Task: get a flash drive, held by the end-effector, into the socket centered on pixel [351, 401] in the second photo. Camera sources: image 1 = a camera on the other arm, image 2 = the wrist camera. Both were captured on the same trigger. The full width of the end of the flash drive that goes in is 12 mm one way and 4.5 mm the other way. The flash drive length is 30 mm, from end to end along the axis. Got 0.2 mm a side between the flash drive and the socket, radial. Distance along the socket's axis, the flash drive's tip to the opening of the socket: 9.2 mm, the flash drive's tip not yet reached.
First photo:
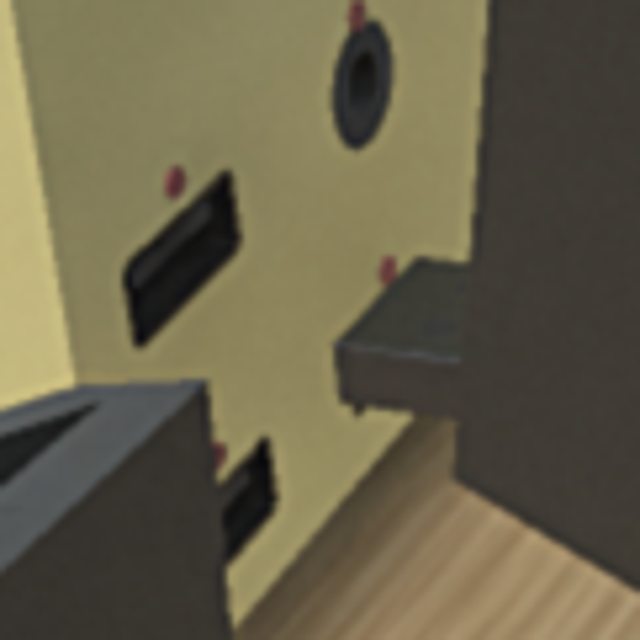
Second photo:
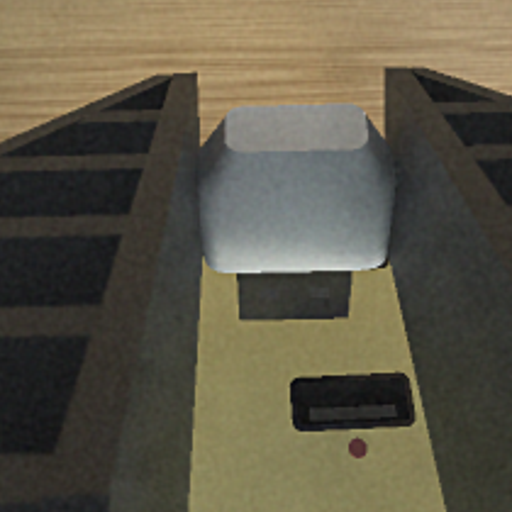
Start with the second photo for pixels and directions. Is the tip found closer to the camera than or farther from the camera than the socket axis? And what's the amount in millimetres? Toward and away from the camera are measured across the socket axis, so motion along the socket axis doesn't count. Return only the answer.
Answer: Farther, 6.2 mm
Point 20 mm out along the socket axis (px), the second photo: [361, 307]
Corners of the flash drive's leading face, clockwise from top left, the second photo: [238, 285], [345, 282], [349, 319], [239, 322]
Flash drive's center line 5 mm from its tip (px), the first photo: [449, 338]
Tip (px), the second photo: [293, 302]
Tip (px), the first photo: [376, 328]

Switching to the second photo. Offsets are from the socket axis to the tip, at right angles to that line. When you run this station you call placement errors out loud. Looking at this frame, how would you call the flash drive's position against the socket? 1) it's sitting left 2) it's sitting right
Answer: 1
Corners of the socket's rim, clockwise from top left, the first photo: [126, 271], [227, 176], [237, 244], [138, 341]
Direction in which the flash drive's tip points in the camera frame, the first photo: [-0.96, -0.10, 0.25]
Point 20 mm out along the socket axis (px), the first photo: [482, 297]

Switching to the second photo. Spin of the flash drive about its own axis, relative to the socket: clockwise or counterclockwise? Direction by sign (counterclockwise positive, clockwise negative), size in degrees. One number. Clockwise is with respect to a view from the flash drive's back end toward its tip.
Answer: -2

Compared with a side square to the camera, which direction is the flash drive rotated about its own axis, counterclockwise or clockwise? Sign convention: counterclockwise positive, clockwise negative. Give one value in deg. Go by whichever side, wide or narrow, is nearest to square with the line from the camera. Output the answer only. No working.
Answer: +4

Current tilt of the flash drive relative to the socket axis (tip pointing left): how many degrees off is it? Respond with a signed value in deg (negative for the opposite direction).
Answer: 0
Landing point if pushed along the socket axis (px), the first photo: [246, 310]
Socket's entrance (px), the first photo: [183, 257]
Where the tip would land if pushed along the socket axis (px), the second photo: [292, 343]
